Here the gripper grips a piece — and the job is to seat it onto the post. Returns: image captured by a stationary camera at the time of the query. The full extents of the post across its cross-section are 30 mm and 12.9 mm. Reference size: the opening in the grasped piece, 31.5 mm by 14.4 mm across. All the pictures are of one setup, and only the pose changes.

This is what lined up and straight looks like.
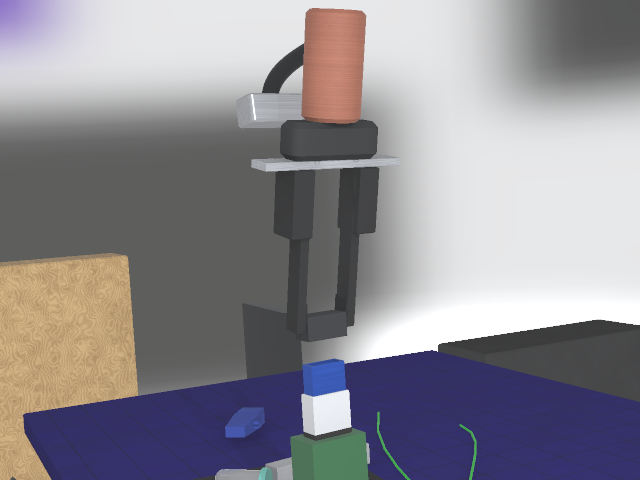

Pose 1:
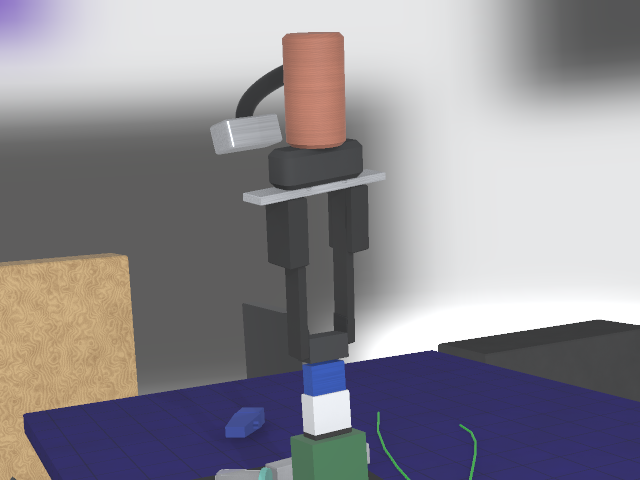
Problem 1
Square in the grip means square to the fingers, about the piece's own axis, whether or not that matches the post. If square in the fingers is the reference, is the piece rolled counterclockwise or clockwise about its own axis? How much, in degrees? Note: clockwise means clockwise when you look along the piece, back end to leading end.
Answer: Clockwise, 6°
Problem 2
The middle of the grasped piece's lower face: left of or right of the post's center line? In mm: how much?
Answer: Right, 0.2 mm
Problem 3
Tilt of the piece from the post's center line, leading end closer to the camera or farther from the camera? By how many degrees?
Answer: 0°
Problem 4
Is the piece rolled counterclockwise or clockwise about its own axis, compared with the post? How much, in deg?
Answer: 0°
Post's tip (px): (323, 362)
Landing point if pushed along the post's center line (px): (323, 362)
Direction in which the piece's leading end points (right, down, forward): [0.06, 1.00, 0.05]

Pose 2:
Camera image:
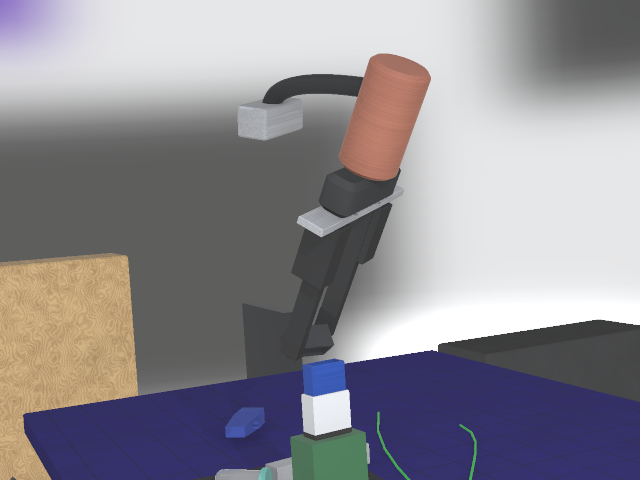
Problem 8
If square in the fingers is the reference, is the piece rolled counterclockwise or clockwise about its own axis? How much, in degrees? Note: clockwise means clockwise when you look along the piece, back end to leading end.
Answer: Clockwise, 14°
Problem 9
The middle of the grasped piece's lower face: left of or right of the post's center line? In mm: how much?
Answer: Left, 9.6 mm
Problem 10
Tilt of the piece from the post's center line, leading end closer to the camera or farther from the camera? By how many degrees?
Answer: Closer, 29°
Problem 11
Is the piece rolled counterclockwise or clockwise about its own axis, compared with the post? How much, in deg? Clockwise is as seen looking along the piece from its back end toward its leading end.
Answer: 0°
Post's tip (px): (323, 362)
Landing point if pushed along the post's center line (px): (310, 359)
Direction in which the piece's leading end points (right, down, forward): [0.28, 0.86, -0.42]

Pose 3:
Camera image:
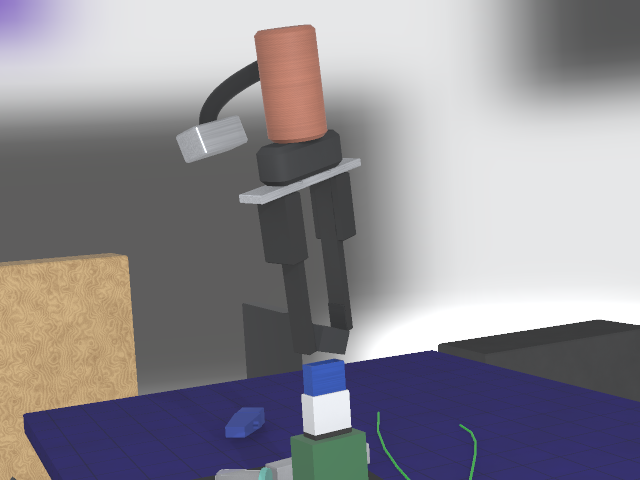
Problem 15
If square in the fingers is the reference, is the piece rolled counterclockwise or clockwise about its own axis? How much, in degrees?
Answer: Clockwise, 2°
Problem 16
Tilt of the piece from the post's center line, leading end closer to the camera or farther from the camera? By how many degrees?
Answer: Closer, 7°
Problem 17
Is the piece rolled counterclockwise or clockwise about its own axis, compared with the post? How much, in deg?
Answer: Counterclockwise, 20°
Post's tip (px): (323, 362)
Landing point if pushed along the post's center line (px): (323, 361)
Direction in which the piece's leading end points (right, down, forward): [-0.21, 0.98, -0.06]

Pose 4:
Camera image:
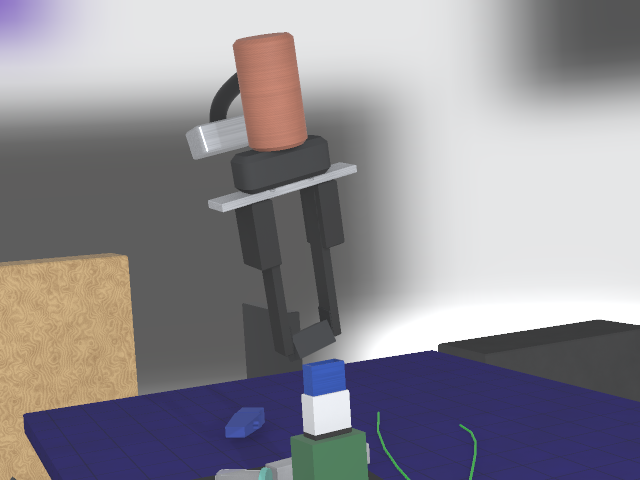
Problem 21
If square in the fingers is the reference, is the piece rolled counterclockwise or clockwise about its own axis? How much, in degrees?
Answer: Counterclockwise, 1°
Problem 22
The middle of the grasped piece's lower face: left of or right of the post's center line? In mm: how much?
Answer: Left, 7.2 mm
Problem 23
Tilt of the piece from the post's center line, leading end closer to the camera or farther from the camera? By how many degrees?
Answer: Closer, 5°
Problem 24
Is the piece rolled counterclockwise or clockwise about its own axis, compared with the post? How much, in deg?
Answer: Clockwise, 1°
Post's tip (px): (323, 362)
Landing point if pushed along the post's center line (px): (313, 360)
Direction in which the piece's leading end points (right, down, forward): [0.40, 0.91, -0.03]

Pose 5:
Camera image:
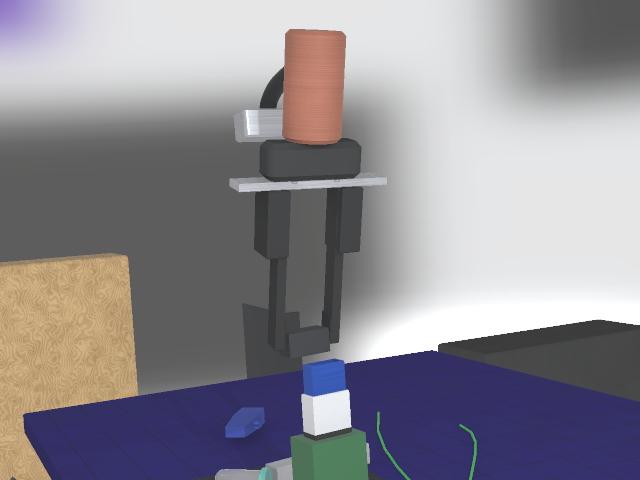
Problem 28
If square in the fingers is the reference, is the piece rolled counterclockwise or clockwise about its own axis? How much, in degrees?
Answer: Counterclockwise, 6°
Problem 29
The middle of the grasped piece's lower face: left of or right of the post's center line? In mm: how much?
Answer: Left, 13.8 mm
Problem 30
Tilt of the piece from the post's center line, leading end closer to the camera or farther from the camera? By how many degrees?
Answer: Farther, 1°
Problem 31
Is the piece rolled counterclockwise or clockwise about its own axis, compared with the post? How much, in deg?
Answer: Clockwise, 3°
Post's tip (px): (323, 362)
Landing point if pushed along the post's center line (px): (305, 362)
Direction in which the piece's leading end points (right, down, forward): [0.08, 0.99, 0.07]

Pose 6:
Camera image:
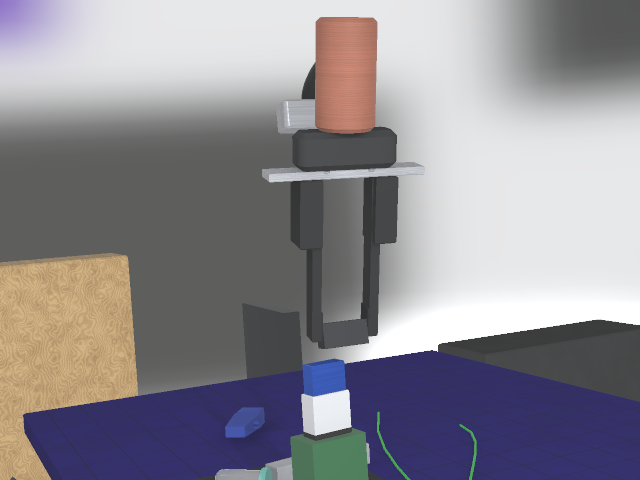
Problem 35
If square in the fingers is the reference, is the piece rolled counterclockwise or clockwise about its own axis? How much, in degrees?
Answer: 0°
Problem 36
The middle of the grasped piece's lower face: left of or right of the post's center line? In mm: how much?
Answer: Right, 16.4 mm
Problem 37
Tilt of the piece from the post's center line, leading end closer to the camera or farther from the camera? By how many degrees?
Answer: Closer, 7°
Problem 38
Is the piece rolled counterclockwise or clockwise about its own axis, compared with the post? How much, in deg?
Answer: Clockwise, 16°
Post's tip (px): (323, 362)
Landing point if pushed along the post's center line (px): (344, 361)
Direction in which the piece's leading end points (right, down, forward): [0.12, 0.99, -0.06]

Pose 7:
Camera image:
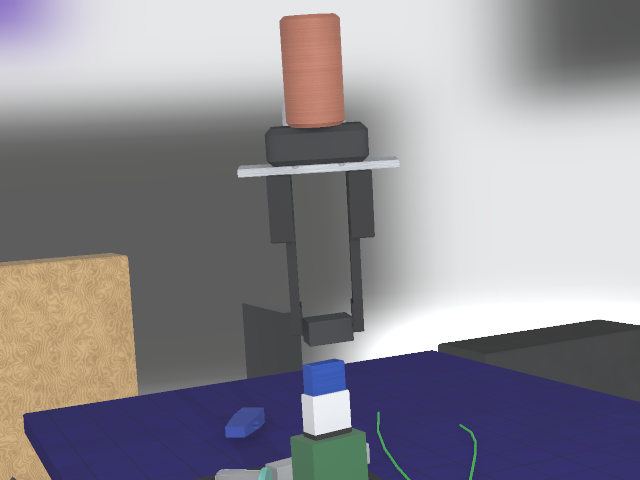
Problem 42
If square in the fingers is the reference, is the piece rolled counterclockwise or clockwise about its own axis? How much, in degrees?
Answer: Counterclockwise, 16°
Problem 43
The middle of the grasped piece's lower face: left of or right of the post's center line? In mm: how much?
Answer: Right, 5.1 mm
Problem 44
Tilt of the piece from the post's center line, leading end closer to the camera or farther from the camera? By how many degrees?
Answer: Farther, 6°
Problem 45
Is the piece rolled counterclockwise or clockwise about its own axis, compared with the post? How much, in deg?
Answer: Clockwise, 17°
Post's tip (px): (323, 362)
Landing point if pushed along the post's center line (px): (329, 361)
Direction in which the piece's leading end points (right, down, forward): [0.06, 0.98, 0.16]
